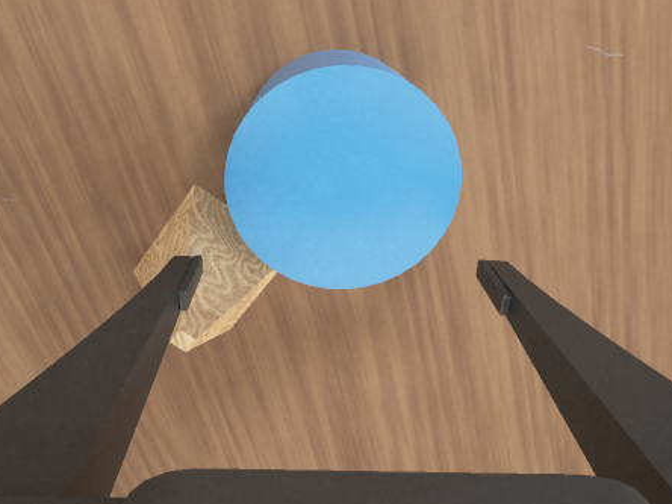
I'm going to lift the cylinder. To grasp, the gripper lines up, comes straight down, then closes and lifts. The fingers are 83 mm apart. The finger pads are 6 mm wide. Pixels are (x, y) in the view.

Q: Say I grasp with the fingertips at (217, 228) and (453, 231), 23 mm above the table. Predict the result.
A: It slips out as the fingers close.
